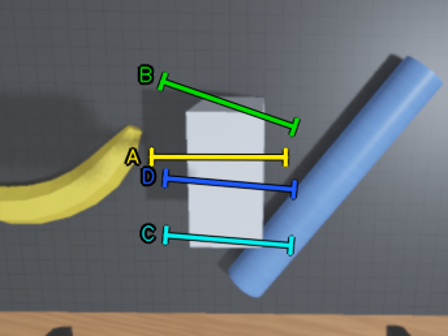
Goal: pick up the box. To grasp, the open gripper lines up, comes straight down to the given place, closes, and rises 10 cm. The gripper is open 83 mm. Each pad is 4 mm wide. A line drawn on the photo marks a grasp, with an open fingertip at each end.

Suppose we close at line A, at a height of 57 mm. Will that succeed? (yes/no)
yes
